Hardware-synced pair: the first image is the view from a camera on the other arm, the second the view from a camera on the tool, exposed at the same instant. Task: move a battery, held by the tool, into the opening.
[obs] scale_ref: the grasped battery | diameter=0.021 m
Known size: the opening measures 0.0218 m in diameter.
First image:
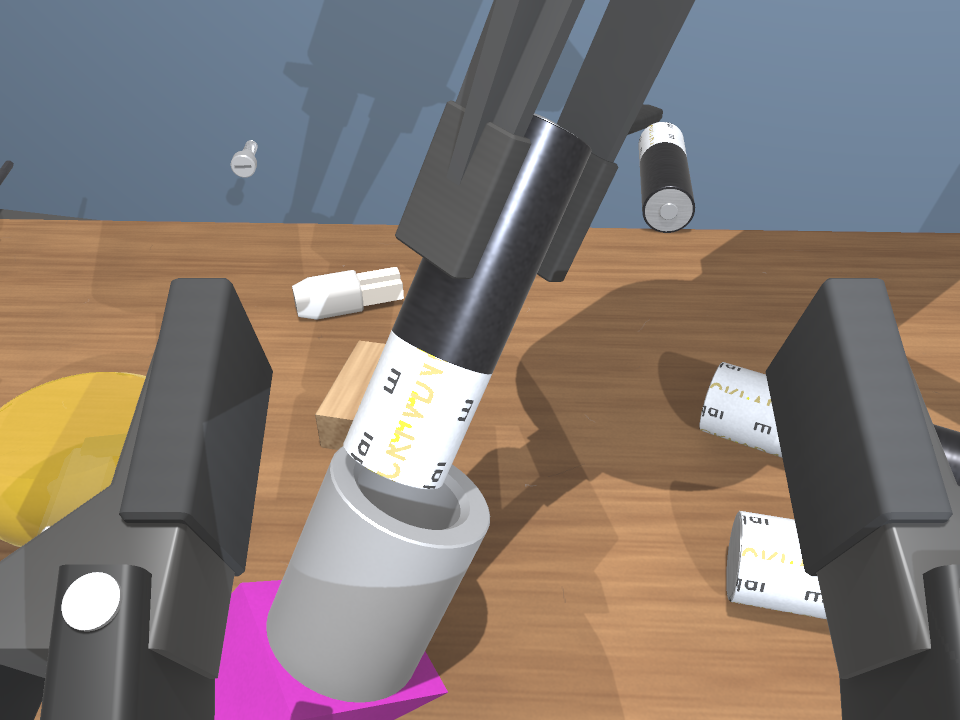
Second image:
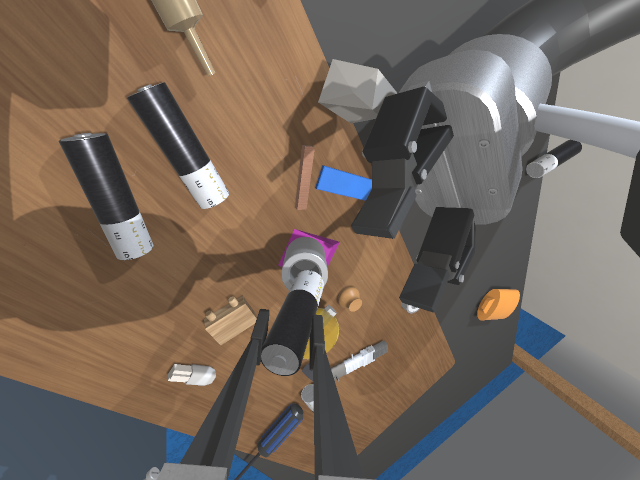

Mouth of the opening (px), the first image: (412, 488)
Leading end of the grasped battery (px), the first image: (392, 464)
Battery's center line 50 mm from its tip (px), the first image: (496, 227)
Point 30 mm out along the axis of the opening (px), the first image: (471, 360)
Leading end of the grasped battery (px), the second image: (309, 282)
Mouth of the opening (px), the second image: (304, 275)
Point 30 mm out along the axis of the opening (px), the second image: (304, 295)
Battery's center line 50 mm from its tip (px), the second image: (290, 331)
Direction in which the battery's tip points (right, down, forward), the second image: [0.20, -0.36, 0.91]
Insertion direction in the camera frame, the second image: [-0.01, -0.25, 0.97]
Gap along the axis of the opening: 3.7 mm
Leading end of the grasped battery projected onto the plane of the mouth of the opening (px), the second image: (309, 280)
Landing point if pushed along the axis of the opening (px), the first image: (386, 479)

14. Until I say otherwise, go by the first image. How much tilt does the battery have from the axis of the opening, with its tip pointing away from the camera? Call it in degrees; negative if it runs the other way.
-14

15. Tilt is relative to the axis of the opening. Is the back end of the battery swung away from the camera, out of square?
Yes

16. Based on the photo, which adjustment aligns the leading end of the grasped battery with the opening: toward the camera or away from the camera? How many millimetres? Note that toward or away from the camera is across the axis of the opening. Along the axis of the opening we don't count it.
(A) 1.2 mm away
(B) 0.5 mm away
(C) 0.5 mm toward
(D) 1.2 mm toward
A

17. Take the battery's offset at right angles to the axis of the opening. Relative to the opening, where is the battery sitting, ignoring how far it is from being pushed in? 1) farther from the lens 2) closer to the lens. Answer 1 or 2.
2
